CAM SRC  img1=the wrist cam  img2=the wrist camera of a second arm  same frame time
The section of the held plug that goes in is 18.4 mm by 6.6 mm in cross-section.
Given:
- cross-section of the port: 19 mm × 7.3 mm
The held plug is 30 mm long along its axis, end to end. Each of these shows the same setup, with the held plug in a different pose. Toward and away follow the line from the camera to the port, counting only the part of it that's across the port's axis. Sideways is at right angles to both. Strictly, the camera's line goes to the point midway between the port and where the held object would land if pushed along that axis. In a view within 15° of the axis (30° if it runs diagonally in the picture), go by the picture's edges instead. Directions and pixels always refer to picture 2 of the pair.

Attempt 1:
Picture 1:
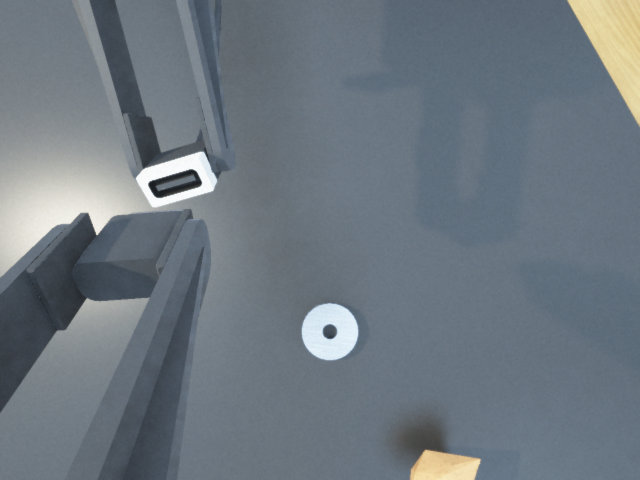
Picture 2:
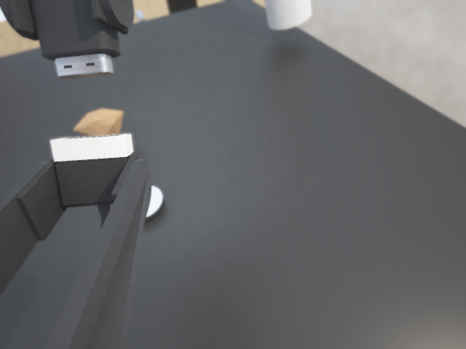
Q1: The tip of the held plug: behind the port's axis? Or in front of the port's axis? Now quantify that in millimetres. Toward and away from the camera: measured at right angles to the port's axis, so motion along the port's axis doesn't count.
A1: behind, 2.4 mm

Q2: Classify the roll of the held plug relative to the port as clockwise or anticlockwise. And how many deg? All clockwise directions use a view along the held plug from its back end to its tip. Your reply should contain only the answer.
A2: clockwise, 13°

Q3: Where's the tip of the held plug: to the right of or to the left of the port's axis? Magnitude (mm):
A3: right, 0.9 mm

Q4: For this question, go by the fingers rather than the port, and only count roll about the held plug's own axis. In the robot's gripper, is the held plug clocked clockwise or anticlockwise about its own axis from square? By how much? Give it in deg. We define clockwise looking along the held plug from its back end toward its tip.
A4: anticlockwise, 2°

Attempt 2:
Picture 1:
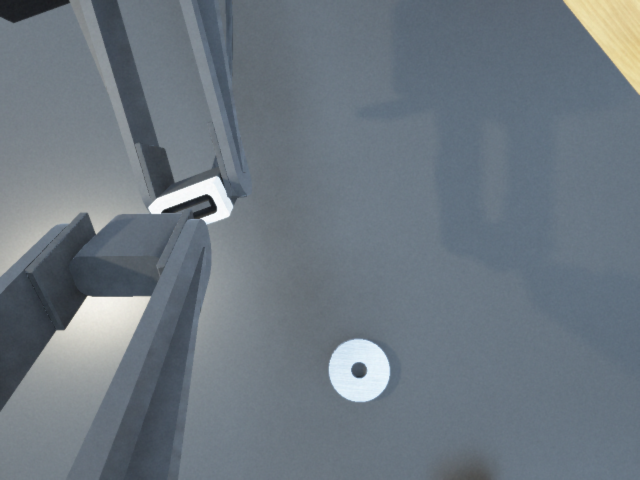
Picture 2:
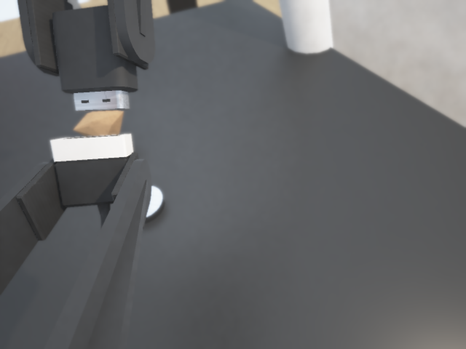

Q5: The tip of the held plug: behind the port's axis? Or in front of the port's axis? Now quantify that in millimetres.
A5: in front, 3.3 mm

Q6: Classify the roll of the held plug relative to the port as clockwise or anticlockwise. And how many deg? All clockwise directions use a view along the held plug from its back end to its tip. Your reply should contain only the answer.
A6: clockwise, 19°

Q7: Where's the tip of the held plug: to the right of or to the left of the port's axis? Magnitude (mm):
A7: right, 4.4 mm

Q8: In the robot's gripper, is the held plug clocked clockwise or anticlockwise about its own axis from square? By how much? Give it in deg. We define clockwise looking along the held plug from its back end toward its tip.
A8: 0°

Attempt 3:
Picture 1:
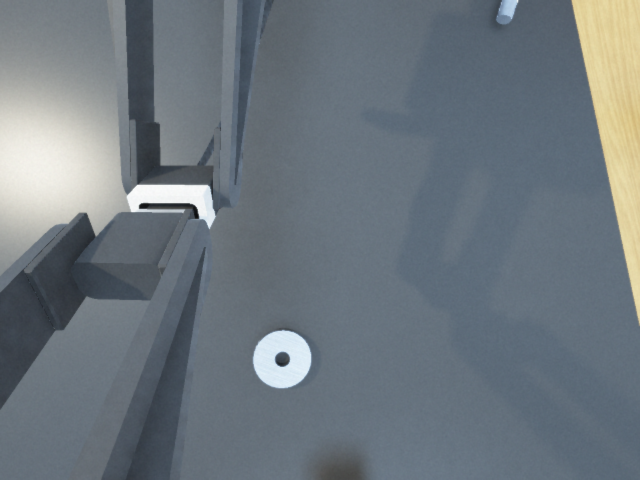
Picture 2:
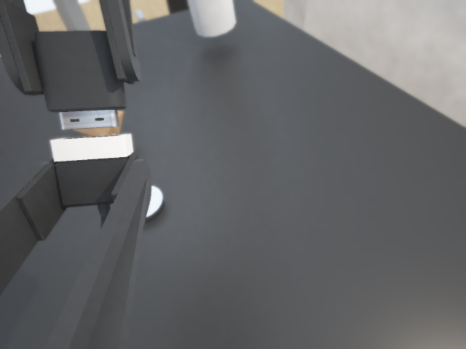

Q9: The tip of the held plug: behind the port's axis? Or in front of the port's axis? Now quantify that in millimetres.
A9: behind, 0.1 mm

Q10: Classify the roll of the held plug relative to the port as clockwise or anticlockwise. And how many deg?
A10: 0°

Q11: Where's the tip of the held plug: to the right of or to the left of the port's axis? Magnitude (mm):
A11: 0.0 mm

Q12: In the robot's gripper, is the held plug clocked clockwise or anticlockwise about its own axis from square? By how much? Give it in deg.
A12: 0°
